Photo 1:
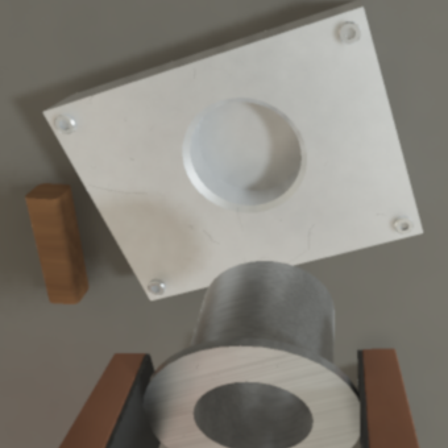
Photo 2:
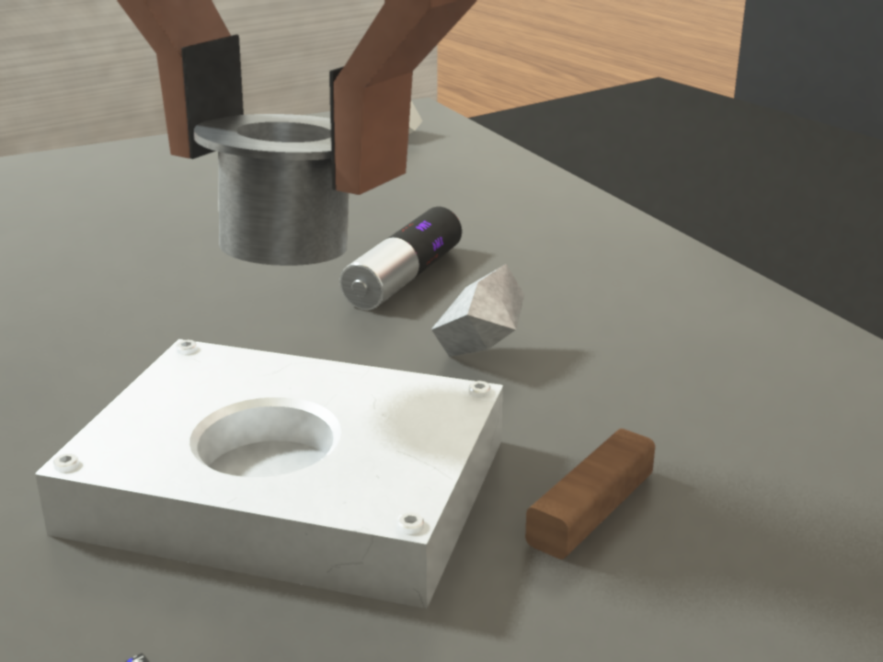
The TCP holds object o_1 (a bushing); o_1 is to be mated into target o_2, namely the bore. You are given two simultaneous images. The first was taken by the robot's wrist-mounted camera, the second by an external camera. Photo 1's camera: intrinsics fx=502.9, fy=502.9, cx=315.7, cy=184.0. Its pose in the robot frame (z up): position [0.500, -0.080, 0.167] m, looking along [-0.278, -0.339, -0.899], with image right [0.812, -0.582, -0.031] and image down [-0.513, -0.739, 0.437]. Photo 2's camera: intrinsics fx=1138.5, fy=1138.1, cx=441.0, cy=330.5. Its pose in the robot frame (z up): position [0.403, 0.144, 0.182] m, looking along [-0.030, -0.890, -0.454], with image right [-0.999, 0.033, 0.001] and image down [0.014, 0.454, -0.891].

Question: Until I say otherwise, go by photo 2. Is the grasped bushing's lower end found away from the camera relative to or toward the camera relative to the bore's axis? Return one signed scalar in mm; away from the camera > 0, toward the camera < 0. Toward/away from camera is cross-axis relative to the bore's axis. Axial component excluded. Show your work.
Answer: Photo 2: leading end at (283,245), bore at (265,434)
Photo 1: leading end at (269,310), bore at (244,158)
Let g be the gap along the axis, d the offset away from photo 2's camera, and s the offset to the right in photo 2
s ≈ 8.5 mm
In photo 2 it looks 50.4 mm out along the axis: 0.85 g + 0.53 d - 0.01 s = 50.4
In photo 1 it looks 20.8 mm across the axis (right is positive): 0.92 d - 0.4 s = 20.8
Solving: g = 43.0 mm, d = 26.3 mm
=> 26.3
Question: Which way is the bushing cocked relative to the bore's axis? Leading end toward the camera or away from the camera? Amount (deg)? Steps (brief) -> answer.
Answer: Leading end at (283,245)
30 mm back along its center line: (285,135)
If it were straight, that would be at (276,138)
The difference has a component of 2.9 px away from the camera
At about 1.16 px/mm, that's 2.9 / 1.16 = 2.5 mm
Its rear end leans asin(2.5 / 30) = 5° that way, so its leading end points toward the camera
=> 5° toward
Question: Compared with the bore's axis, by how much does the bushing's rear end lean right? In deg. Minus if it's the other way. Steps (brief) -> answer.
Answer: Leading end at (283,245)
30 mm back along its center line: (285,135)
If it were straight, that would be at (276,138)
The difference has a component of 8.9 px right
At about 3.88 px/mm, that's 8.9 / 3.88 = 2.3 mm
Its rear end leans asin(2.3 / 30) = 4° that way, so its leading end points left
=> 4
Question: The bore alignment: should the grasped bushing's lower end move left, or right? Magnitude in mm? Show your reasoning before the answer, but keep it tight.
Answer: Leading end at (283,245), bore at (265,434)
Gap along the axis ≈ 43.1 mm
Pushed straight in, it lands at (292,383)
Its miss has a component of 31.0 px right
Scale that way ≈ 3.65 px/mm
Offset = 31.0 / 3.65 = 8.5 mm
=> 8.5 mm left
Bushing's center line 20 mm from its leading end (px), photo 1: (259,375)
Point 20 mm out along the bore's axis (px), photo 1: (233,185)
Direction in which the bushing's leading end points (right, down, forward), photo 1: [0.03, -0.54, 0.84]
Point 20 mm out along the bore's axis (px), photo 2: (260,369)
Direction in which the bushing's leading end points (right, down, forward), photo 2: [-0.06, 0.93, 0.37]
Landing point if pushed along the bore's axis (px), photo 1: (283,226)
